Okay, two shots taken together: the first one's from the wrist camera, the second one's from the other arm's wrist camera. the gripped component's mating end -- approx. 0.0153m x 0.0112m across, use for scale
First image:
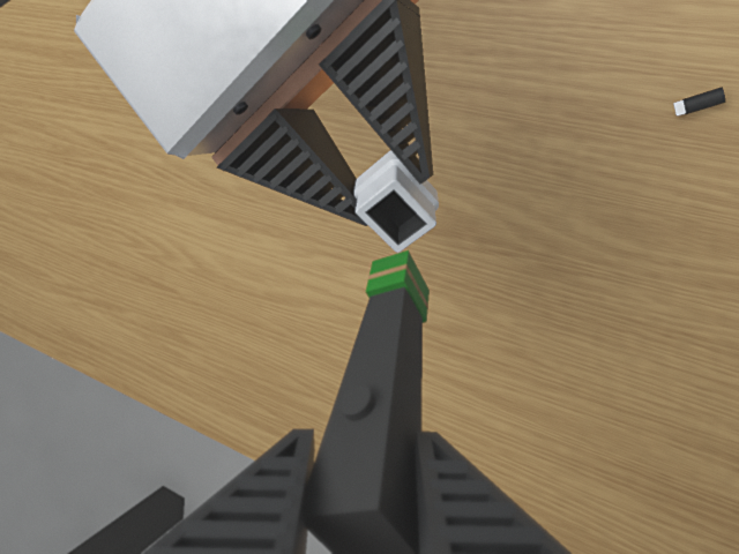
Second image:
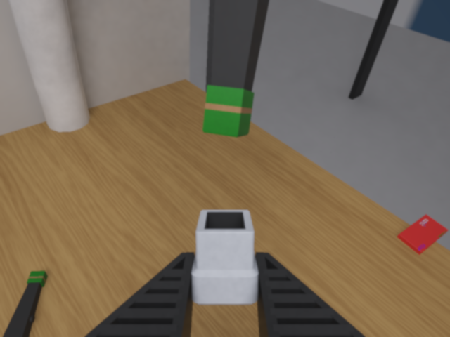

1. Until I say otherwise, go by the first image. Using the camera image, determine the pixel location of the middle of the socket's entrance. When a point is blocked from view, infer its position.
(396, 218)
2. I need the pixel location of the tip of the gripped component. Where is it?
(401, 274)
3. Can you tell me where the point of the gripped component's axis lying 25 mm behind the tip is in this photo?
(391, 336)
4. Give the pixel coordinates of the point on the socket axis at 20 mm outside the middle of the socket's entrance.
(395, 250)
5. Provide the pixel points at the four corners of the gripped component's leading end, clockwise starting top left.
(374, 260), (408, 249), (428, 287), (395, 296)
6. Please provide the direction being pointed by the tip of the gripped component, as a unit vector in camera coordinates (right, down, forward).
[0.14, -0.63, 0.77]
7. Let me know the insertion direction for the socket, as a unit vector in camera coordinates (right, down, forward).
[0.05, -0.57, 0.82]
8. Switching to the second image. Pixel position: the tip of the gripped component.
(226, 133)
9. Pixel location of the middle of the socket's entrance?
(224, 219)
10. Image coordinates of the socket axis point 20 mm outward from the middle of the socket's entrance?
(224, 159)
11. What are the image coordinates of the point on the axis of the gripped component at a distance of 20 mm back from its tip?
(234, 70)
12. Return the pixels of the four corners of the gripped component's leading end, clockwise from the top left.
(203, 132), (218, 130), (247, 134), (236, 137)
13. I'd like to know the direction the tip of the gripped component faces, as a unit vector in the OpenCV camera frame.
[-0.12, 0.97, 0.19]
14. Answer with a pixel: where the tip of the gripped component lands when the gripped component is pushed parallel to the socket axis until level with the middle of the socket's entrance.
(226, 216)
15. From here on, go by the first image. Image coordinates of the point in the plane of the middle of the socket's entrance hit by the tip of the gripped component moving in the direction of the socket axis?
(401, 226)
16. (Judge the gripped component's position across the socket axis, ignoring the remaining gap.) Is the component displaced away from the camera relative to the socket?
Yes
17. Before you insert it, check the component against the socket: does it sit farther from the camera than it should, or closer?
Farther
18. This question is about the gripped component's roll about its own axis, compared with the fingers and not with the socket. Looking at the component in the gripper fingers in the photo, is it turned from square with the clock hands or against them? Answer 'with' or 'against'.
against
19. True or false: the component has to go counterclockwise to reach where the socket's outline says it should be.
True.
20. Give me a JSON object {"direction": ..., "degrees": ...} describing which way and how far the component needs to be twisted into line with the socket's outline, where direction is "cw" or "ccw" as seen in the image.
{"direction": "ccw", "degrees": 16.8}
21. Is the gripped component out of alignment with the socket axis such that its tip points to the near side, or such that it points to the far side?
Near side
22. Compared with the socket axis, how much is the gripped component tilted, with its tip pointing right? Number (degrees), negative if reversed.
5.3
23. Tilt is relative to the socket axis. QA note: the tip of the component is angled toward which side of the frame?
Right
